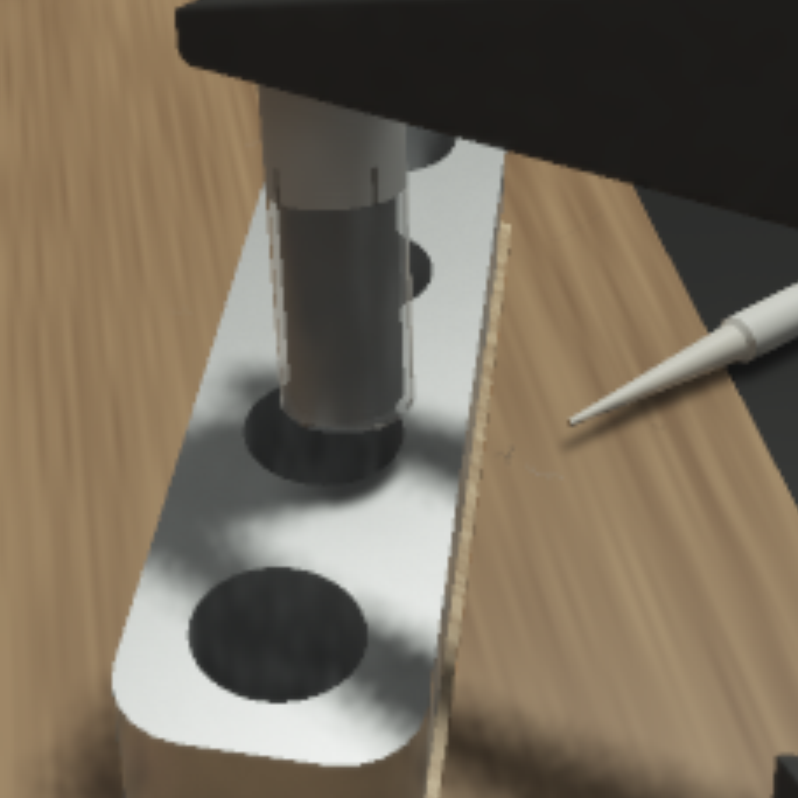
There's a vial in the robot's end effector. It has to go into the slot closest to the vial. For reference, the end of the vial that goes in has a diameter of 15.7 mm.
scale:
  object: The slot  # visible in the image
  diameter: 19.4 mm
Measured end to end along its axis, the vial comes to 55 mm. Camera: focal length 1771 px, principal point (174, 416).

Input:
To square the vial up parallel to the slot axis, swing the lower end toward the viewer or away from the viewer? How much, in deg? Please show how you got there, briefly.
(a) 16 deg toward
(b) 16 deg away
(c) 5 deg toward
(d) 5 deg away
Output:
If it were straight, the vial would be seen about 49° from end-on
It's seen about 65° from end-on
Its tail end leans 65 - 49 = 16° away from the viewer, so its lower end points toward the viewer
=> b
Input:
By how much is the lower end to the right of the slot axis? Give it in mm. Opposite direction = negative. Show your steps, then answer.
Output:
Lower end at (347, 406), slot at (323, 430)
Gap along the axis ≈ 6.2 mm
Pushed straight in, it lands at (346, 445)
Its miss has a component of 23.7 px to the right
Scale that way ≈ 8.33 px/mm
Offset = 23.7 / 8.33 = 2.8 mm
=> 2.8
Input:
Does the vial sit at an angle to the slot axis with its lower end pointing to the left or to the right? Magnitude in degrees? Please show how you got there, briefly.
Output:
Lower end at (347, 406)
30 mm back along its center line: (334, 160)
If it were straight, that would be at (352, 194)
The difference has a component of 17.7 px to the left
At about 9.27 px/mm, that's 17.7 / 9.27 = 1.9 mm
Its tail end leans asin(1.9 / 30) = 4° that way, so its lower end points to the right
=> Right, 4 deg
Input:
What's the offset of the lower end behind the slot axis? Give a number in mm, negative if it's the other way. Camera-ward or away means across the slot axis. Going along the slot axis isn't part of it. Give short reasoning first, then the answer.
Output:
Lower end at (347, 406), slot at (323, 430)
Gap along the axis ≈ 6.2 mm
Pushed straight in, it lands at (346, 445)
Its miss has a component of 15.1 px toward the viewer
Scale that way ≈ 5.58 px/mm
Offset = 15.1 / 5.58 = 2.7 mm
=> -2.7
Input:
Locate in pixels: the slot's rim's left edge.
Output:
(243, 429)
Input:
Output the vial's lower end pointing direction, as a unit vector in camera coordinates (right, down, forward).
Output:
[0.09, 0.90, 0.42]
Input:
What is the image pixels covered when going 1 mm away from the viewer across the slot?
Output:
5.5
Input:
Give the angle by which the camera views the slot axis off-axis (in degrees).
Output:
48 deg
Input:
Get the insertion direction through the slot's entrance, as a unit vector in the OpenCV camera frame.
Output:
[0.05, 0.75, 0.66]
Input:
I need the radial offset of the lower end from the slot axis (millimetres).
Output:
3.9 mm
